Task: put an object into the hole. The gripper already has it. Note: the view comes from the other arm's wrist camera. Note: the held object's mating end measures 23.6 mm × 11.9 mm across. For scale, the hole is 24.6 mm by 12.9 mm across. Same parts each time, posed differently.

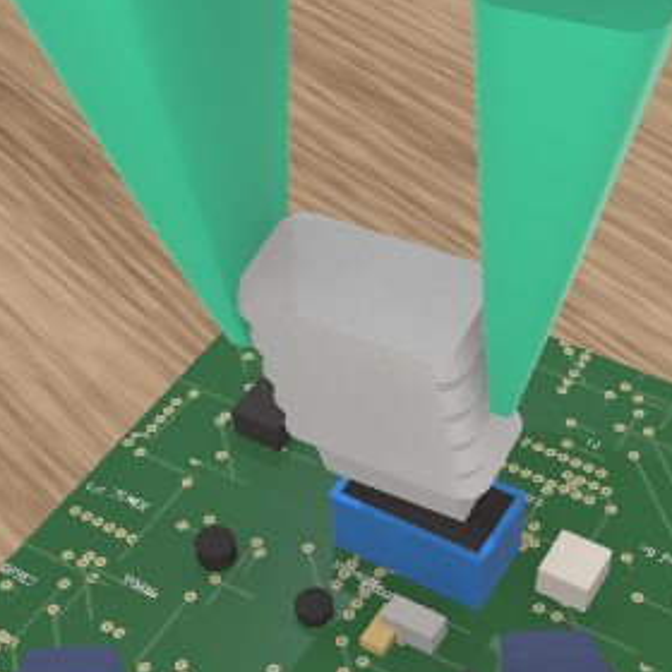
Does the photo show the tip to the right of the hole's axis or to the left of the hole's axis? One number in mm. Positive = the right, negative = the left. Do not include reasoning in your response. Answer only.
-2.3
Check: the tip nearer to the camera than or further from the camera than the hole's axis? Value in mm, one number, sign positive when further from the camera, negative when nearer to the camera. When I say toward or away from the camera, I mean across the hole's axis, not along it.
-3.9
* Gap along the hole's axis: 11.4 mm

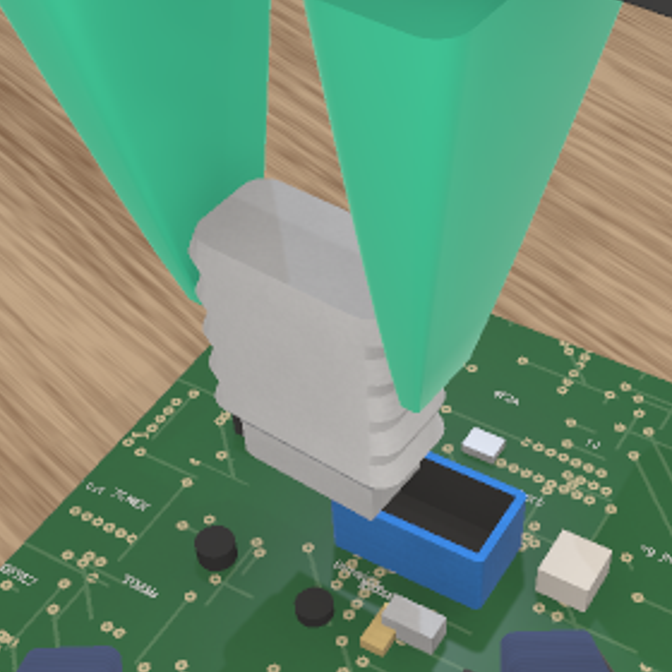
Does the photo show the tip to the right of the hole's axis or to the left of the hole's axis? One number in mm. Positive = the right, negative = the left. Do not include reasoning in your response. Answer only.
-14.5
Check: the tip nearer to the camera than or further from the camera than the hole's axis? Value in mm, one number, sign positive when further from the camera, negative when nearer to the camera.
-1.5
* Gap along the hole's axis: 10.0 mm

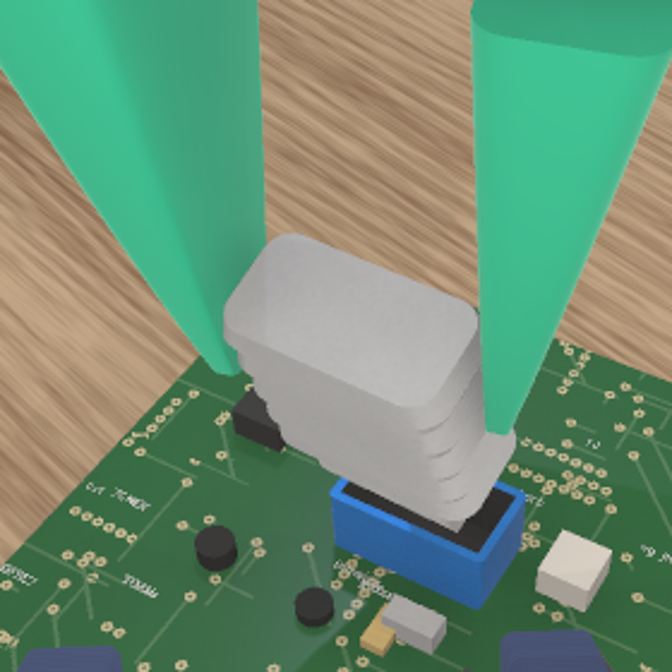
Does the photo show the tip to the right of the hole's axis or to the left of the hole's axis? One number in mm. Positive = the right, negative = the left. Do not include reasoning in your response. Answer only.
-2.7
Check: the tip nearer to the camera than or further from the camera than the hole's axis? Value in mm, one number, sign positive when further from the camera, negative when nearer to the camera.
-5.3
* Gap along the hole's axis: 12.3 mm

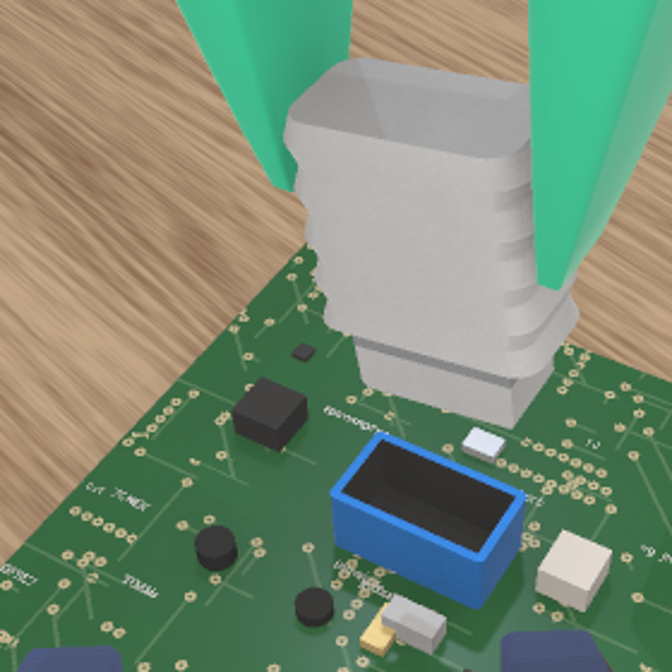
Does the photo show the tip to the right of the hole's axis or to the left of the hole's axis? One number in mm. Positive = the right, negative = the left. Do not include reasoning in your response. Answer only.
+4.1
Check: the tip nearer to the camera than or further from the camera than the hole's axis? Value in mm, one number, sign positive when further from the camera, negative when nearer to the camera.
-3.9
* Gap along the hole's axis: 29.3 mm

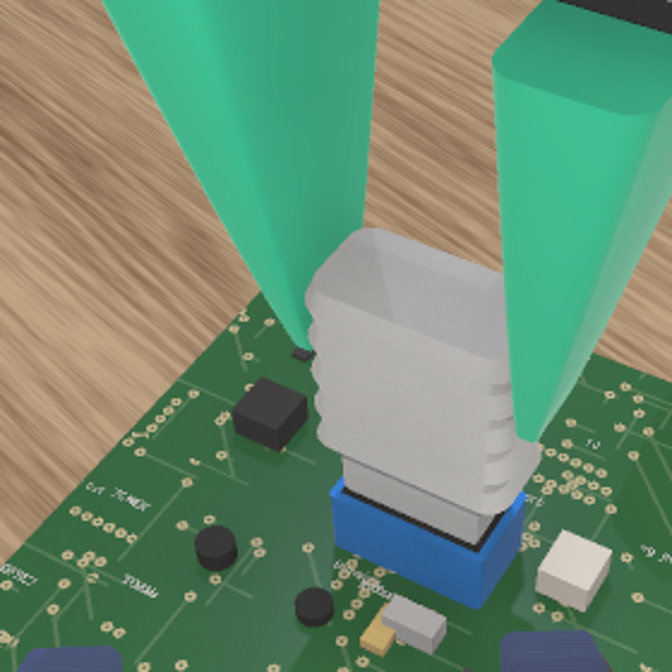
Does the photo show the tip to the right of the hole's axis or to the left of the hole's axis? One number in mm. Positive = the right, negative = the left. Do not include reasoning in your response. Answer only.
0.0
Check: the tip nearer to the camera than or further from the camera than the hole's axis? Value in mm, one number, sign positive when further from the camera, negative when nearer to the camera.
0.0
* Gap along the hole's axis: 0.6 mm

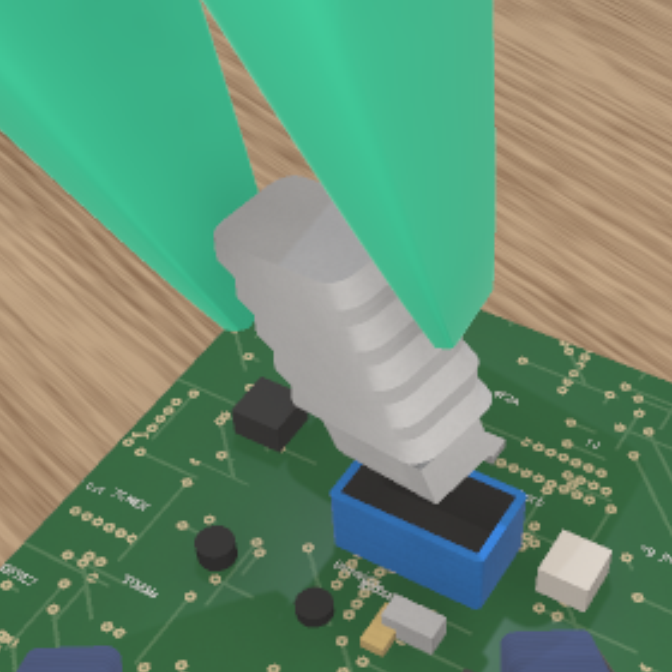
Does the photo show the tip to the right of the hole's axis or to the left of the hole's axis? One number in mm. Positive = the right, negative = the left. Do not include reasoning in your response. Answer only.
-2.1
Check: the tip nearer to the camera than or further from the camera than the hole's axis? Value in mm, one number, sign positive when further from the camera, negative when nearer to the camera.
-0.6
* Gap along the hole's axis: 10.3 mm
